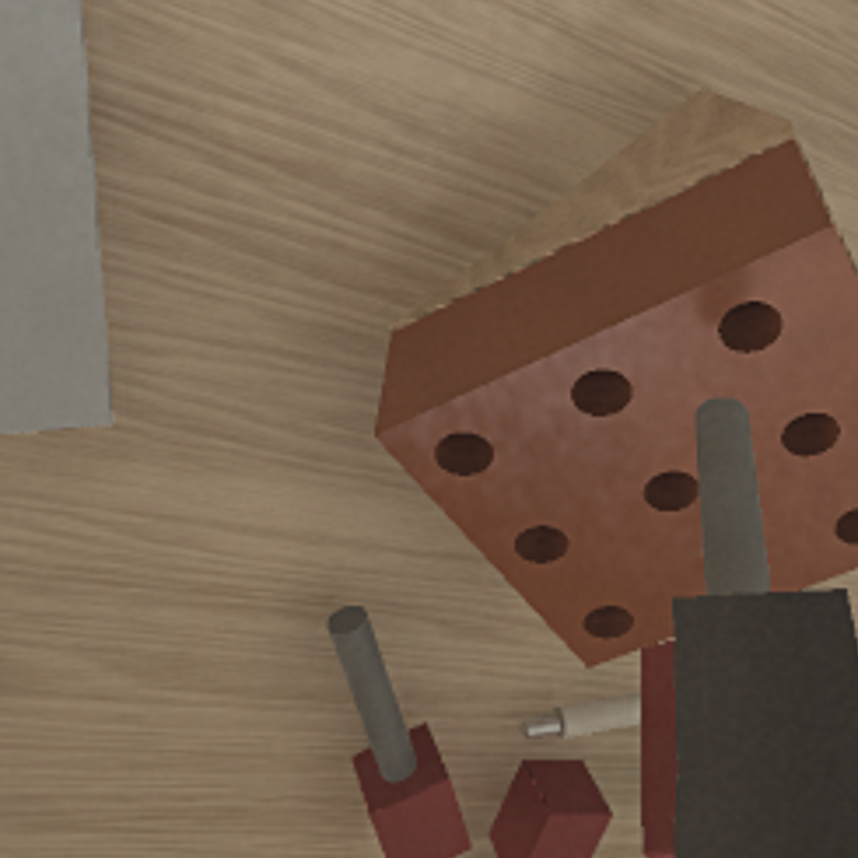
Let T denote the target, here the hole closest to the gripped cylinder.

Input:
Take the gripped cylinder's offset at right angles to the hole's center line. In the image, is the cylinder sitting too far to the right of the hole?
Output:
No
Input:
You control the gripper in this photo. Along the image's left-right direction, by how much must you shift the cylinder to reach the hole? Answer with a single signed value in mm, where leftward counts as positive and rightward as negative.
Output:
-9 mm
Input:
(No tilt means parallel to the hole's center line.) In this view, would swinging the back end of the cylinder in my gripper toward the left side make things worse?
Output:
Yes
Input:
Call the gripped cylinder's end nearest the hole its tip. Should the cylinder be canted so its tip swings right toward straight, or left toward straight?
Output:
Left
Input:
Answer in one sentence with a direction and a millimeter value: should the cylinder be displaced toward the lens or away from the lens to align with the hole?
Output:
It should be displaced 3 mm toward the lens.
